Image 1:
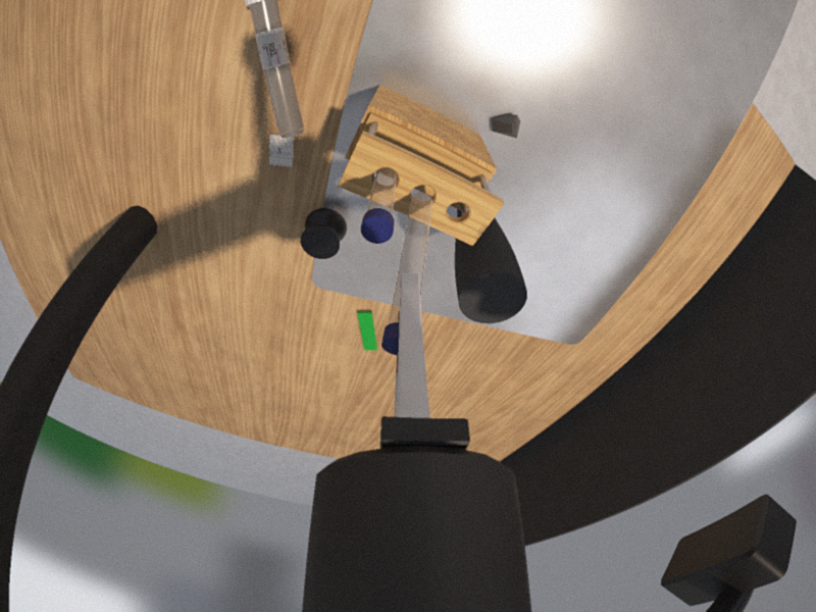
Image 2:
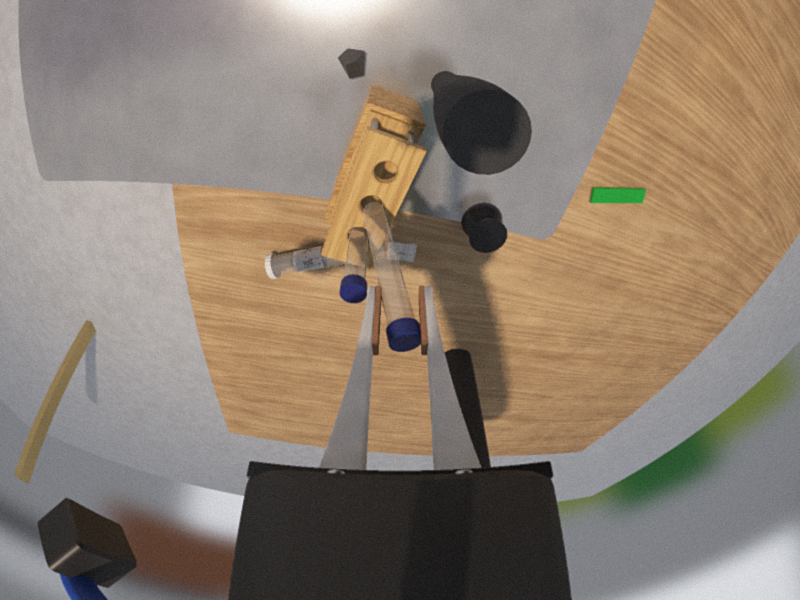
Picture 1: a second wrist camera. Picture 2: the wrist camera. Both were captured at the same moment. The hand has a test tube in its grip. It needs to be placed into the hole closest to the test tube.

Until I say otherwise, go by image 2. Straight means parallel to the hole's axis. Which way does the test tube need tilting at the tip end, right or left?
Right

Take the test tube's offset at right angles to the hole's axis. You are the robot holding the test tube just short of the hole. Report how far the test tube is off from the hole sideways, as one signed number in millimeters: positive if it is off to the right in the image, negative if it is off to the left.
+1.3 mm

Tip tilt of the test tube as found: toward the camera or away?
As found, the tip is tilted 4° toward the camera.

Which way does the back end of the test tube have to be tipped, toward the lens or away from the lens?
Toward the lens

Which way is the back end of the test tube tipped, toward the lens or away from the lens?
Away from the lens
